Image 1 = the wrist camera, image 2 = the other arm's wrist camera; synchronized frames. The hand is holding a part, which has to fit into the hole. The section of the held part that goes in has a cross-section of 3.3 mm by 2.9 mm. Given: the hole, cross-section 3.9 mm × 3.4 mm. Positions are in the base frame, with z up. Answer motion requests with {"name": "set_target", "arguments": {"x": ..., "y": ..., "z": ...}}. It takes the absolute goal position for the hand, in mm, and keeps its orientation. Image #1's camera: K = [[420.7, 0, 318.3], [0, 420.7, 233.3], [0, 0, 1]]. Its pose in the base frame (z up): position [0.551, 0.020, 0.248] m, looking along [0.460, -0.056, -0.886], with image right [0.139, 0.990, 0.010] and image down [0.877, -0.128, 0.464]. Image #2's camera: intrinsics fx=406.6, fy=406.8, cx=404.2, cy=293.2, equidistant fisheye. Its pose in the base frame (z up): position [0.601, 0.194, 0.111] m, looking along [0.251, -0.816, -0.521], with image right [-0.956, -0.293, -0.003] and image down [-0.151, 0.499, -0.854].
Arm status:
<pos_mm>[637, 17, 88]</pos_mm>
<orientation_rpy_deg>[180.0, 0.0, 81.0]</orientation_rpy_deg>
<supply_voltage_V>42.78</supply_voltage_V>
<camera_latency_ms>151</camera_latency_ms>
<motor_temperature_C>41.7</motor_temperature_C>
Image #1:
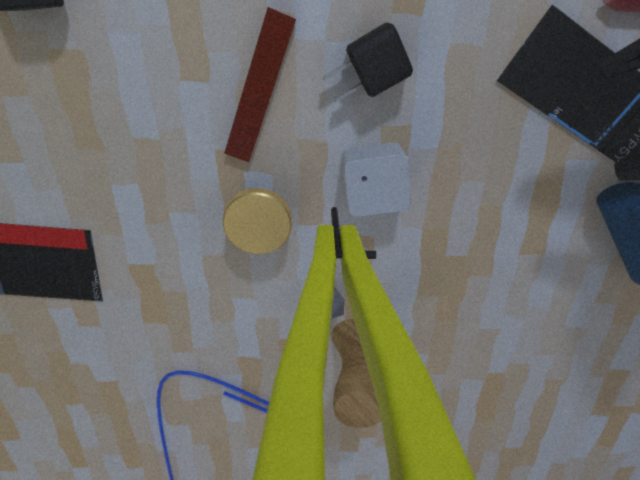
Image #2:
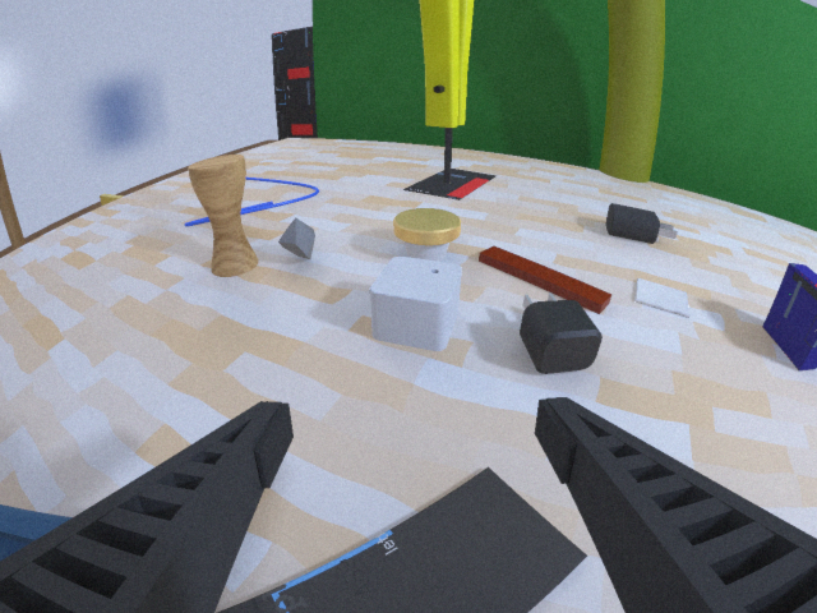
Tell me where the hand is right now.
[637, 17, 88]
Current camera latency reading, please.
151 ms
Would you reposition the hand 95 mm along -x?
{"name": "set_target", "arguments": {"x": 542, "y": 17, "z": 88}}
